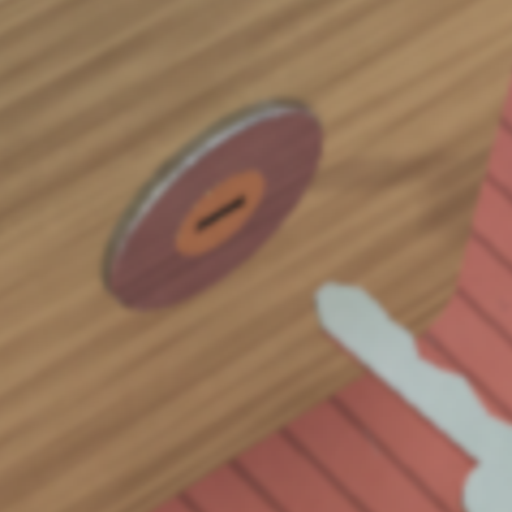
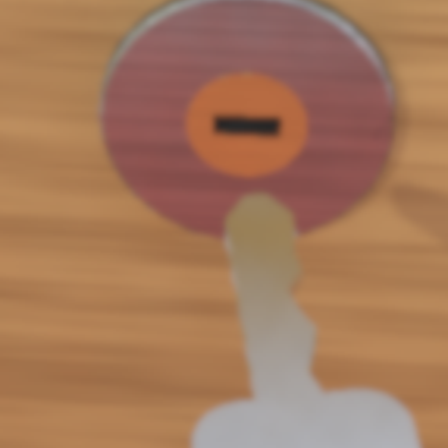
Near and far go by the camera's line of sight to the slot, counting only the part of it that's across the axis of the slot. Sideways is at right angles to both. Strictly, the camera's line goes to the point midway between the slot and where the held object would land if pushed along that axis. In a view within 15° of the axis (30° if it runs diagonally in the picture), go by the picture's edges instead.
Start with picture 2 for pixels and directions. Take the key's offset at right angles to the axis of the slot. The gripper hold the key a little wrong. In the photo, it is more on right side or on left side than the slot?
Right side
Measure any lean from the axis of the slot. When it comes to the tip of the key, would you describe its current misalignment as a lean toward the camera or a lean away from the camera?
Toward
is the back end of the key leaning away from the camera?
yes
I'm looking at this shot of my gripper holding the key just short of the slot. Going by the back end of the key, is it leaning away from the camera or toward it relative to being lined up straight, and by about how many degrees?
Away from the camera, 5°
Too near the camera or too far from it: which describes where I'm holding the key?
Too near the camera.
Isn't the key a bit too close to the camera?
Yes
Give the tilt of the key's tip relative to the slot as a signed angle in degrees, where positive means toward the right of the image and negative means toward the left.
-10°
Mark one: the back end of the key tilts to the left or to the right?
right
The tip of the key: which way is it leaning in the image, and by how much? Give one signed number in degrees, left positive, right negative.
10°
